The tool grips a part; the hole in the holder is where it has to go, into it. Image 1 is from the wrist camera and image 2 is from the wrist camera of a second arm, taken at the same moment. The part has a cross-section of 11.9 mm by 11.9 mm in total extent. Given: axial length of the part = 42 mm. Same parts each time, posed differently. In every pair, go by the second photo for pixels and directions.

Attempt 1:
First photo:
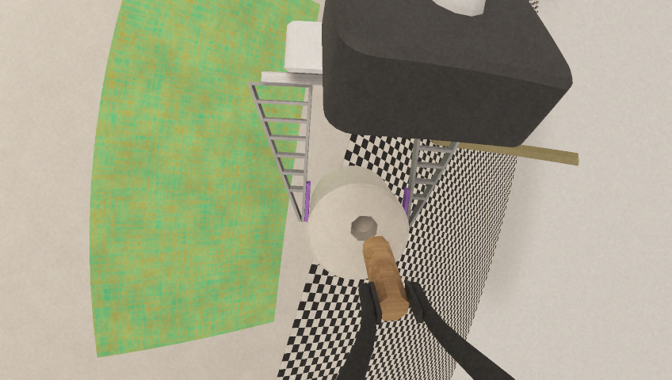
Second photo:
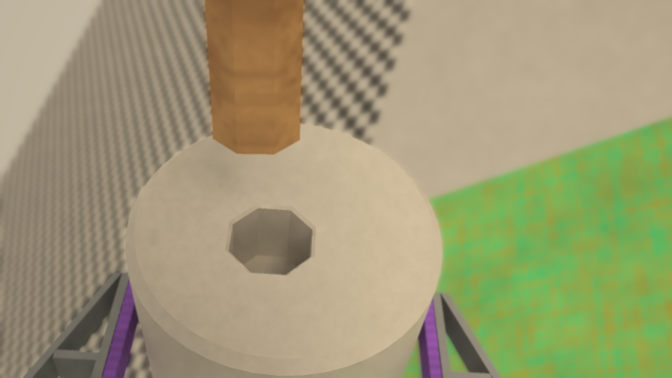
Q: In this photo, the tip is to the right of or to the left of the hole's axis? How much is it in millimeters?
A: Left, 3 mm
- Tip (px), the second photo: (257, 129)
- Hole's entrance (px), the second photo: (271, 238)

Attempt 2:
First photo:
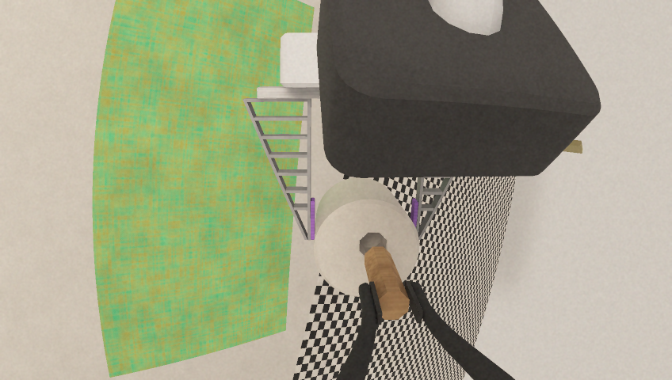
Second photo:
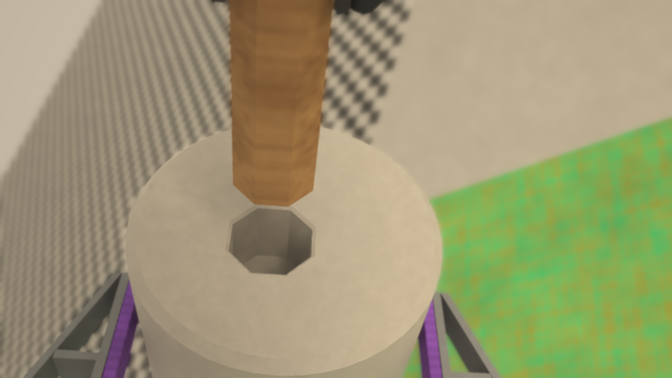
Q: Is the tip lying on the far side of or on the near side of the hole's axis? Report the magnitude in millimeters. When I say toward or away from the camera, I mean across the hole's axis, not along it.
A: 0 mm
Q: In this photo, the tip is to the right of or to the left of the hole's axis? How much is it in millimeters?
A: 0 mm
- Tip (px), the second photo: (274, 175)
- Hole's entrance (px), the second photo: (271, 238)

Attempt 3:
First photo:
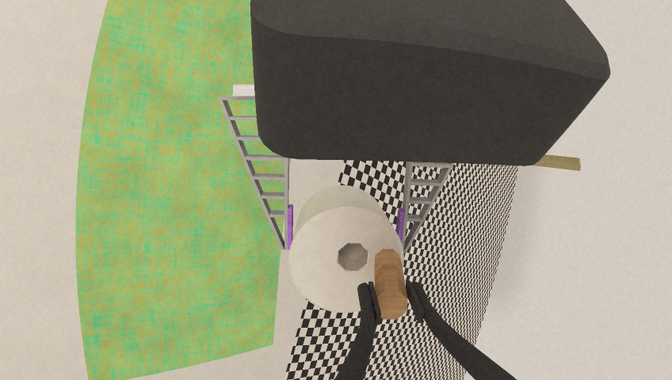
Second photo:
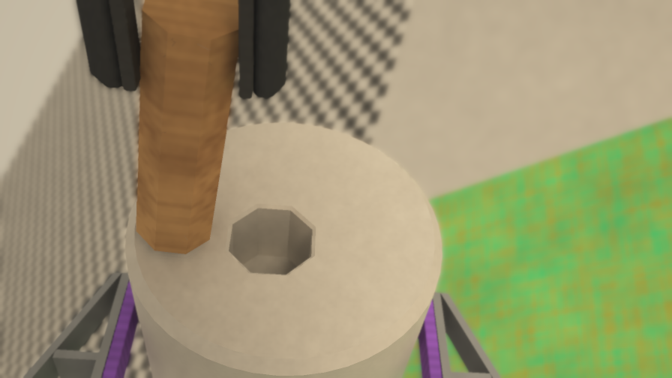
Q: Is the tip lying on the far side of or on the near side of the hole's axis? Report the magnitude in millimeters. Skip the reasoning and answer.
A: Far side, 3 mm
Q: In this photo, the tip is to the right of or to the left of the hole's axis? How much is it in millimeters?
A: Left, 16 mm
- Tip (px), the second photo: (175, 223)
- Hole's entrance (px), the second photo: (271, 238)
